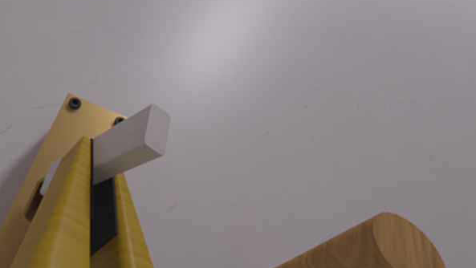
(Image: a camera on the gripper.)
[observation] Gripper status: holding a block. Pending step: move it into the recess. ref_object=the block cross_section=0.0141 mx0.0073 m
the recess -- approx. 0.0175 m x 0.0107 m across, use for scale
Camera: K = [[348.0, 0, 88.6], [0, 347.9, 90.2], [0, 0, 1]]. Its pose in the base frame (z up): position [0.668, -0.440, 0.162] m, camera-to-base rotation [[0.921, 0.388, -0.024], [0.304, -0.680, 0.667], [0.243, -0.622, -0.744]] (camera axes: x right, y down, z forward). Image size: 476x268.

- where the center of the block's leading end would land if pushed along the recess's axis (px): (49, 191)

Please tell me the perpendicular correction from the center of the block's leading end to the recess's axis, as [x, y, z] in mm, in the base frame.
[0.1, -4.5, 0.0]
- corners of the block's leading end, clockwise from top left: (52, 161), (66, 170), (55, 202), (39, 193)
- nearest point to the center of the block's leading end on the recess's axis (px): (49, 191)

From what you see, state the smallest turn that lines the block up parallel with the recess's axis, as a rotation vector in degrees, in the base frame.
[-1, -21, 0]

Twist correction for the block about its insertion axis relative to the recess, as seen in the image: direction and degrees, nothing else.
clockwise 3°

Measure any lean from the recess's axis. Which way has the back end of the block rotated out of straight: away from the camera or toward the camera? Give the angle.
Toward the camera, 2°

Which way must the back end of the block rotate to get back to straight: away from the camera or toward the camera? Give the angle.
Away from the camera, 2°

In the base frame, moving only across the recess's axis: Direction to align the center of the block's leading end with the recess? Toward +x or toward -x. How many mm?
+x, 0.1 mm
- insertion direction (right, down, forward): [-0.24, 0.62, 0.74]
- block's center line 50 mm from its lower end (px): (137, 138)
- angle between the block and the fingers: 65 degrees

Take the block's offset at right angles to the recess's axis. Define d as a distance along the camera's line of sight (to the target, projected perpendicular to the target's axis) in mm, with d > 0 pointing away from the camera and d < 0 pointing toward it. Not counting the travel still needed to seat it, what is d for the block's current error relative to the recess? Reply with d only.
4.5

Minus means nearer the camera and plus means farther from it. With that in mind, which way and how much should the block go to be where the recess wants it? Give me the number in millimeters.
-4.5 mm
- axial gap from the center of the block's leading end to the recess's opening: 9.7 mm

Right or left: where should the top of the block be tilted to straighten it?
left

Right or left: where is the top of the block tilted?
right
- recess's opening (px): (45, 201)
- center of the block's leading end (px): (53, 181)

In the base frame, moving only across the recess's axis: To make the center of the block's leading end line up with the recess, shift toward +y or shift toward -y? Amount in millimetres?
-y, 4.5 mm

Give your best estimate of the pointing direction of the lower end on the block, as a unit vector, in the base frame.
[-0.36, 0.02, -0.93]
